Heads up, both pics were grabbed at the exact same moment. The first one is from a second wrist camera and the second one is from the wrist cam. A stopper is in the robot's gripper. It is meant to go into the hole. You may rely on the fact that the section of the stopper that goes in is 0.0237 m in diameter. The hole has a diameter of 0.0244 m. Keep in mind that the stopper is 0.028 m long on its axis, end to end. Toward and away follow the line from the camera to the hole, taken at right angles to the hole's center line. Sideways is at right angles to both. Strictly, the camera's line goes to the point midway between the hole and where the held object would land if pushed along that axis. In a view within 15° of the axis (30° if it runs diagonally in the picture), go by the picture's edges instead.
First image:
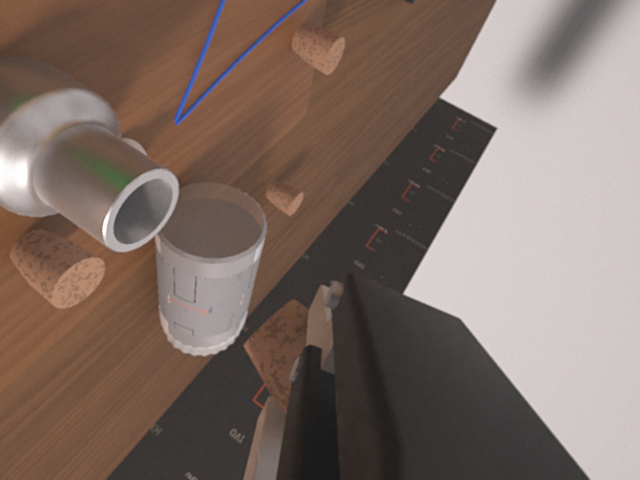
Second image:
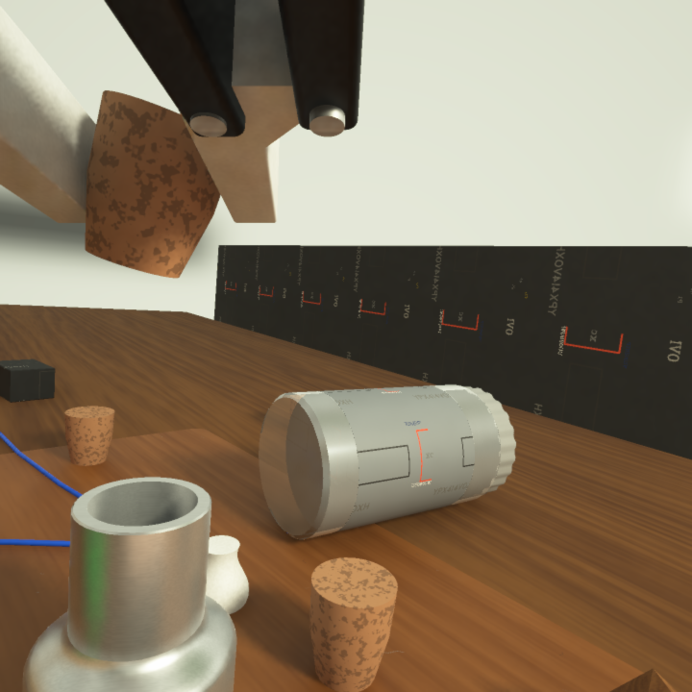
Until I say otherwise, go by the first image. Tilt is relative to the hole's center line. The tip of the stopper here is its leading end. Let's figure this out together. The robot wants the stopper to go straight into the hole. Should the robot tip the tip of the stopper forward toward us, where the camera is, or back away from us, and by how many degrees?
Back away from us, 4.5 degrees.
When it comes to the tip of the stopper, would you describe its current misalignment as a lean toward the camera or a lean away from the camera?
Toward
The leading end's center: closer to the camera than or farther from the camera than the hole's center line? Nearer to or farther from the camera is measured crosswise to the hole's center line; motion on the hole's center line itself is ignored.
Closer
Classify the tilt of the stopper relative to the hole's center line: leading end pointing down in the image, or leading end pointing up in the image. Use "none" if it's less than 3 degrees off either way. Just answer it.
Up
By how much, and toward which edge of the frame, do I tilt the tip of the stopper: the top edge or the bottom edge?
13.1° toward the bottom edge
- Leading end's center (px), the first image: (269, 322)
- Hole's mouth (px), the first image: (144, 211)
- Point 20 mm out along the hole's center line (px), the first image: (193, 245)
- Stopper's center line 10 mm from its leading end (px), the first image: (295, 350)
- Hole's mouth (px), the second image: (144, 501)
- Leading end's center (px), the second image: (133, 263)
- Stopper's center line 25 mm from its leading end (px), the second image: (168, 138)
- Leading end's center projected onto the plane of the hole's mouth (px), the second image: (122, 527)
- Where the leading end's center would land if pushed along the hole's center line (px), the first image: (114, 214)
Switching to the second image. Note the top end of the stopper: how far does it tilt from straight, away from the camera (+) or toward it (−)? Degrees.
-6.6°
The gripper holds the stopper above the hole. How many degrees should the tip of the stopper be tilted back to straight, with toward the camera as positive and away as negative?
+6.6°
